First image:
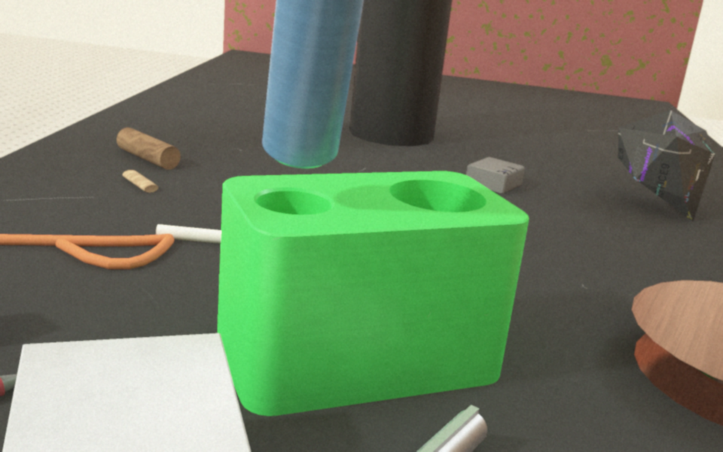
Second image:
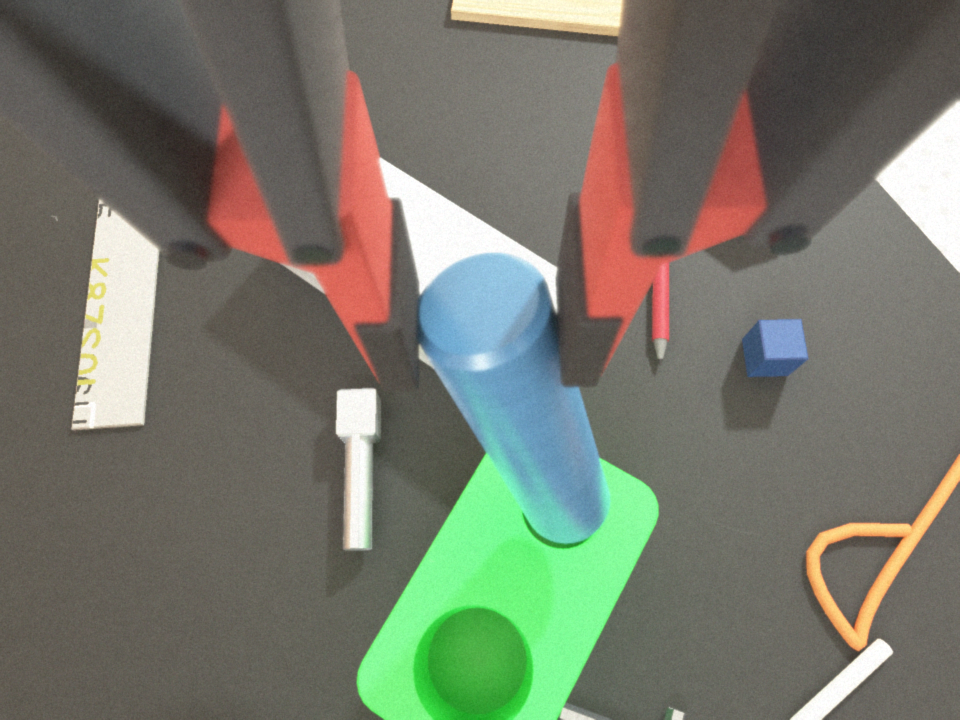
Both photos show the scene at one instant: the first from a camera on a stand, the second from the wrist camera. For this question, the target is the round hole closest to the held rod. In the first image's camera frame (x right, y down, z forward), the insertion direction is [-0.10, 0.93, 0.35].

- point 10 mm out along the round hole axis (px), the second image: x=564, y=503
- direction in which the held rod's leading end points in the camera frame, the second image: [0.25, 0.50, 0.83]

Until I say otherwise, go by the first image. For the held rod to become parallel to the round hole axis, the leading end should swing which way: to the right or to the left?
right

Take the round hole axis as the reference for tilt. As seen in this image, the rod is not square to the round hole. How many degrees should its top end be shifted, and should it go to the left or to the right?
3 degrees, to the left
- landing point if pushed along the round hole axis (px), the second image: x=562, y=511
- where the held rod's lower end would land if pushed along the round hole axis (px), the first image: x=296, y=199
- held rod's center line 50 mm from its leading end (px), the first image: x=317, y=18
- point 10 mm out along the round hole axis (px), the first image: x=296, y=174

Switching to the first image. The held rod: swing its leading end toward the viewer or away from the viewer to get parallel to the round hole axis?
toward
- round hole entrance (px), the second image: x=561, y=507

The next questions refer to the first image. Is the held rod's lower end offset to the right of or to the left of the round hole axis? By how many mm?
right, 1 mm

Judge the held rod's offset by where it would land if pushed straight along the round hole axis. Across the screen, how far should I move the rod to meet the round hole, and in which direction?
1 mm to the left

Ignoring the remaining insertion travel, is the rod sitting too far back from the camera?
Yes.

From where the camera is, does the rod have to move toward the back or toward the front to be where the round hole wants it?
front
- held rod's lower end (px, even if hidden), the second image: x=567, y=502
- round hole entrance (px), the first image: x=294, y=200
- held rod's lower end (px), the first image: x=299, y=149
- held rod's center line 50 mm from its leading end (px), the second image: x=538, y=438

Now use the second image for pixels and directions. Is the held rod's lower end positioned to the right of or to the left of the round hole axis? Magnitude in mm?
0 mm

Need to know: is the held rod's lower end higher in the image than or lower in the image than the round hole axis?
lower

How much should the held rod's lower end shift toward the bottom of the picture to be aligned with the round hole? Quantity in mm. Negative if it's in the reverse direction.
-1
